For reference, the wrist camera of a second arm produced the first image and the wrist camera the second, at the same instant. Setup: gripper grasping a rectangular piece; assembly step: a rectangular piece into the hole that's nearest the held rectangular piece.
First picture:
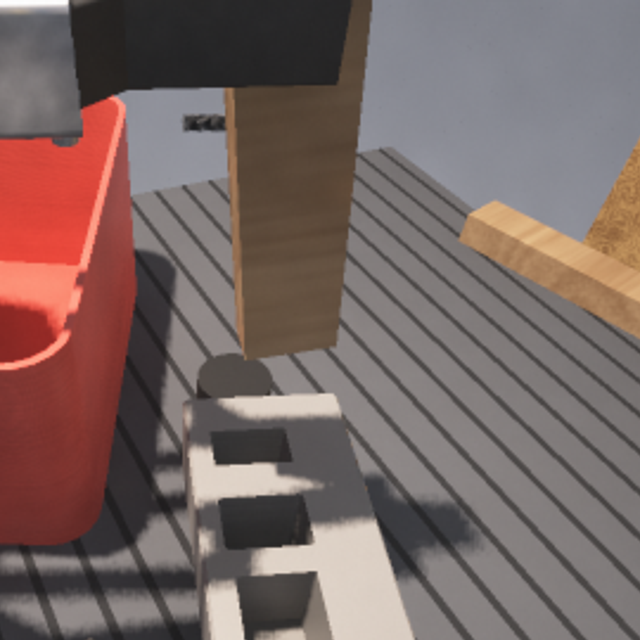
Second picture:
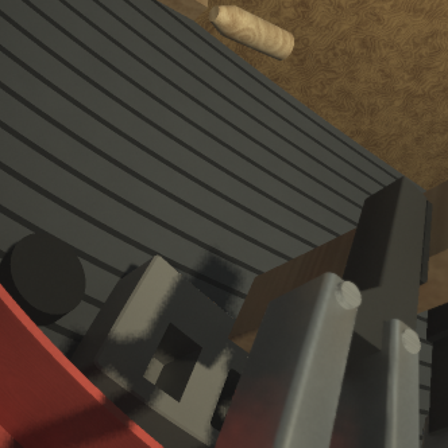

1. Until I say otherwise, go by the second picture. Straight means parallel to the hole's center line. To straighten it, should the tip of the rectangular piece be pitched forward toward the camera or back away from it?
The tip should be pitched forward toward the camera.

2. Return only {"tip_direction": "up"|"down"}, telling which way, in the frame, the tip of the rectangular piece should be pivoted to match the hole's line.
{"tip_direction": "down"}

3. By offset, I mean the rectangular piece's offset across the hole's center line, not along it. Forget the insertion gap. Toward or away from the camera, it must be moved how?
Toward the camera

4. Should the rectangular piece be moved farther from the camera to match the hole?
No

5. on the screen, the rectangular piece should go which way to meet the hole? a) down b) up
a

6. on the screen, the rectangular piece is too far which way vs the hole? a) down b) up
b
